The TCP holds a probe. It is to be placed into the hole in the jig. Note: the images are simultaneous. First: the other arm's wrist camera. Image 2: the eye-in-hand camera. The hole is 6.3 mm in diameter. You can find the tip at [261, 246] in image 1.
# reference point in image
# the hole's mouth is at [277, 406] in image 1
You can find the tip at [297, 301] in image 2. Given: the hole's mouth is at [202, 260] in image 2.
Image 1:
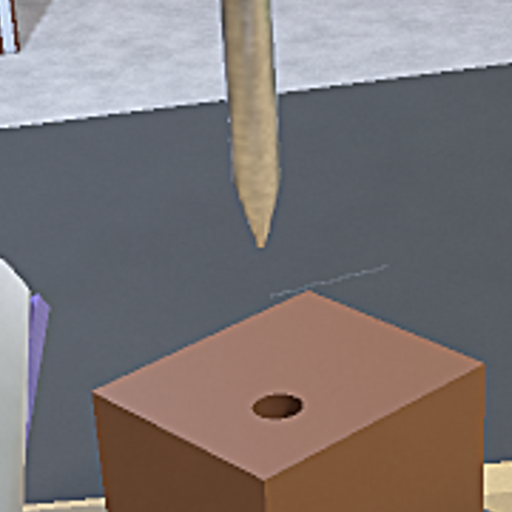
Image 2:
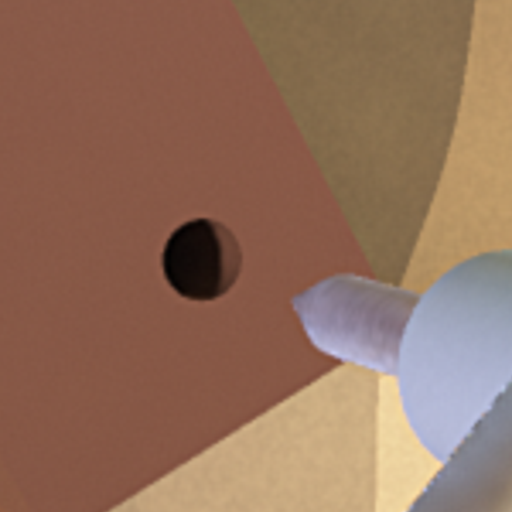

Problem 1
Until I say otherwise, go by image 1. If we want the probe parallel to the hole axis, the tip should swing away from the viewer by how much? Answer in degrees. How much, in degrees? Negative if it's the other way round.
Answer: 0
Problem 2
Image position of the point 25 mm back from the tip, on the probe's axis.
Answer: [247, 38]
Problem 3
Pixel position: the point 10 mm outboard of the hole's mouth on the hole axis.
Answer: [273, 334]
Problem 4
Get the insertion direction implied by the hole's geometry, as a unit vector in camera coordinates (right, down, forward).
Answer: [0.06, 0.83, 0.55]
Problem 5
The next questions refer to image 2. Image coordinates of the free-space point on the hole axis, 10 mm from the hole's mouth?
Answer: [248, 274]
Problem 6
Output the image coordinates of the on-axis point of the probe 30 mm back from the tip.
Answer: [475, 356]
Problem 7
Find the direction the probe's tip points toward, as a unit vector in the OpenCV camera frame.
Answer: [-0.51, -0.15, 0.85]
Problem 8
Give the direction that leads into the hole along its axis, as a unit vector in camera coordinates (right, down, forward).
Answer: [-0.51, -0.15, 0.85]
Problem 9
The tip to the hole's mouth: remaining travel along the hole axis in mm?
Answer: 21.4 mm
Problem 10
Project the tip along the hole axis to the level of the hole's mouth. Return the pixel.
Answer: [194, 268]
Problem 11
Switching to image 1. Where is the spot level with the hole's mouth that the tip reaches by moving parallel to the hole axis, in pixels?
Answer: [271, 405]
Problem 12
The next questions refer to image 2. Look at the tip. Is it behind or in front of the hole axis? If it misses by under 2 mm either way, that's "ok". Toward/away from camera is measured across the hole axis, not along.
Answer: ok
